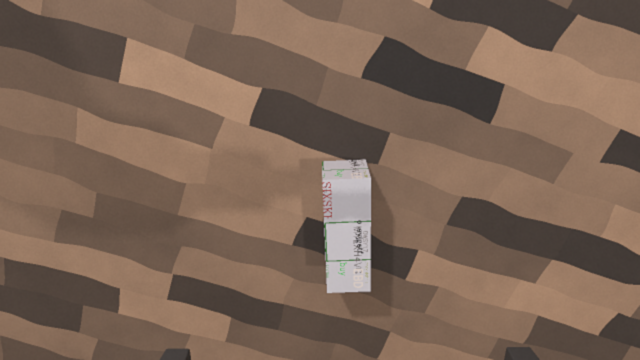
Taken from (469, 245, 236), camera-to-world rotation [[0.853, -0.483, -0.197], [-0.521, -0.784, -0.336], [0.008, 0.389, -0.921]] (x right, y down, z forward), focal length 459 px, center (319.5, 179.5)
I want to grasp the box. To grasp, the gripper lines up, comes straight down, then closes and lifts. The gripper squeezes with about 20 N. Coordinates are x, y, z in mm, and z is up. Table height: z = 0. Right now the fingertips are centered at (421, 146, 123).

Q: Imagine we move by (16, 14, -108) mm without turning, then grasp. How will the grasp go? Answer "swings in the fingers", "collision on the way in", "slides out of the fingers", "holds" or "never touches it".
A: holds

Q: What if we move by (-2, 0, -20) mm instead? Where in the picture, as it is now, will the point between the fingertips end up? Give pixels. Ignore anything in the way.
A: (339, 319)

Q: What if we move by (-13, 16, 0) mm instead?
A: (287, 342)

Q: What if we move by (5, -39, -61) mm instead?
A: (390, 311)
